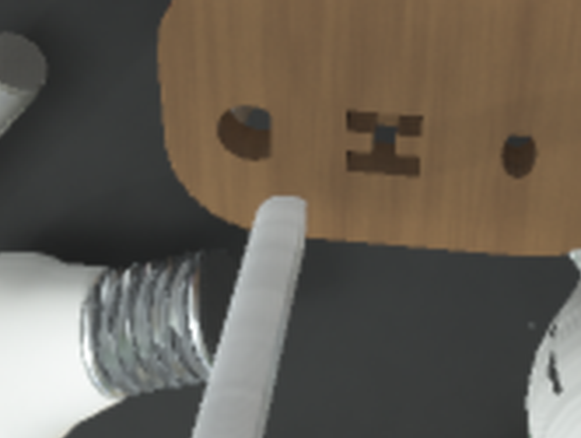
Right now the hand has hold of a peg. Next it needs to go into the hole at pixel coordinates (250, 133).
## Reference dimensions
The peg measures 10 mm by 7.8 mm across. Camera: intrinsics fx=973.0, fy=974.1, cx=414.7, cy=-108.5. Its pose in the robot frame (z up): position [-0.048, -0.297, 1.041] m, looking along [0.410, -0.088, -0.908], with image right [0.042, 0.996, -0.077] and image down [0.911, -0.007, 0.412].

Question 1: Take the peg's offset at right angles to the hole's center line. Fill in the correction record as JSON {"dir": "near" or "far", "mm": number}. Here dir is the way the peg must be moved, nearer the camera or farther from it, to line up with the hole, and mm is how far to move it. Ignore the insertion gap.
{"dir": "near", "mm": 6}

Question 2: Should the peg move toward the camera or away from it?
toward

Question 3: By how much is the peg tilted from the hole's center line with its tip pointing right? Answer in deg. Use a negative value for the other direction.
-1

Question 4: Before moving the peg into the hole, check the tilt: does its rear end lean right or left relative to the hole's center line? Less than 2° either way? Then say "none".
none

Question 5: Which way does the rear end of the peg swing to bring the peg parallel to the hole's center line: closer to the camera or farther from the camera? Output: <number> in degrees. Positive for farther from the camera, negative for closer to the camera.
1

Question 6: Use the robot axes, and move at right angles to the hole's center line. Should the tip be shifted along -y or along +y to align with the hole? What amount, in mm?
-y, 7 mm

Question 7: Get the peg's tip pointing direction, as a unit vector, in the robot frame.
[0.01, -0.02, -1.00]

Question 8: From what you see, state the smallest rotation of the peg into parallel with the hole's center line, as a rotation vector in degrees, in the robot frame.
[1, 0, 0]

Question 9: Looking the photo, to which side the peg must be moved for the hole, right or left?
Left

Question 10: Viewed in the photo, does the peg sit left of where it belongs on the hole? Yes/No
No

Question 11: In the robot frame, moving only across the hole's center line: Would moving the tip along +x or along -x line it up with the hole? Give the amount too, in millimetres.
-x, 9 mm

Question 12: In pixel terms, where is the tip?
[288, 218]

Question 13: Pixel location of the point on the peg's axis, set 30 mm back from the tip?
[247, 383]

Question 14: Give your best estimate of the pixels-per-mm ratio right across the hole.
6.2

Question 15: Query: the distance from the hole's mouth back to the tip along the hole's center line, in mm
9 mm

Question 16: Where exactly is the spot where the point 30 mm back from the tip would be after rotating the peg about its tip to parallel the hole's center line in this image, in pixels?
[243, 384]

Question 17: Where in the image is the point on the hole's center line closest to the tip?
[236, 170]

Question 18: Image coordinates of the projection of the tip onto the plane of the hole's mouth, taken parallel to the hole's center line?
[298, 180]
